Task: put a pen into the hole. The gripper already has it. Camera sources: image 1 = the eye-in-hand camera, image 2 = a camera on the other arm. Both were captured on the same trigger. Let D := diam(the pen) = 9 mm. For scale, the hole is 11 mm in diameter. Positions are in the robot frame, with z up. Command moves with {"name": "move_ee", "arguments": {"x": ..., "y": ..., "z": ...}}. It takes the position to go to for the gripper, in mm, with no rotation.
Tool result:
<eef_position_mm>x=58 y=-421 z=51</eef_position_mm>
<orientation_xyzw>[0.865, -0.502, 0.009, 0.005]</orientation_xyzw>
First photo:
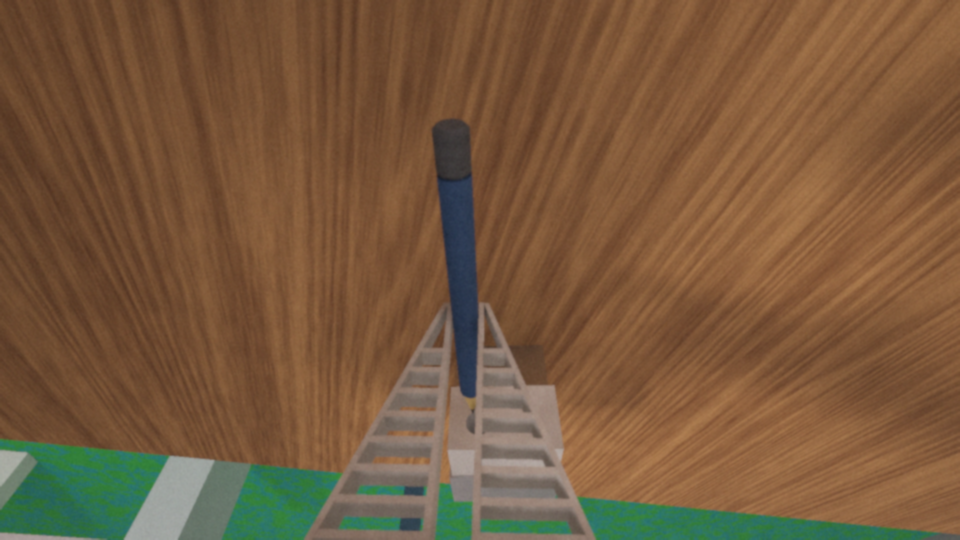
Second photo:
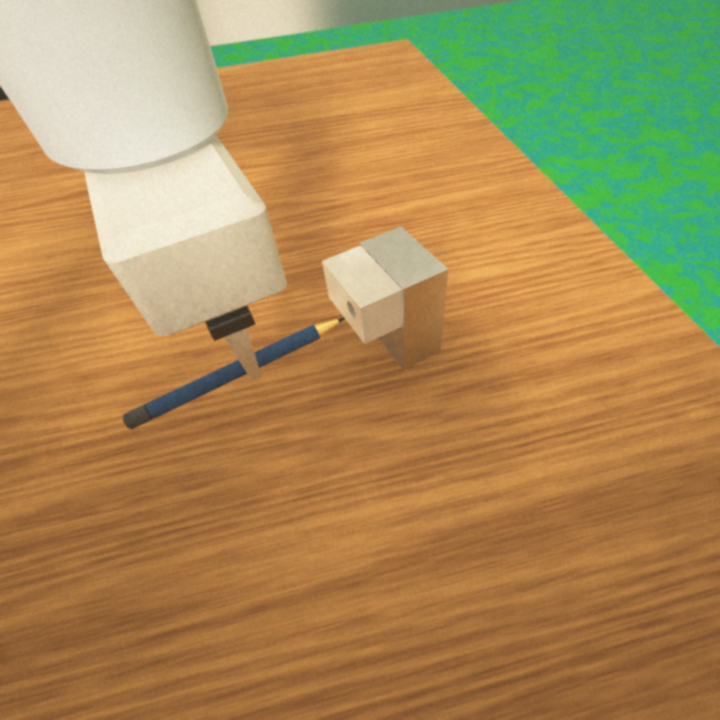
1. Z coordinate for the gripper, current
51 mm
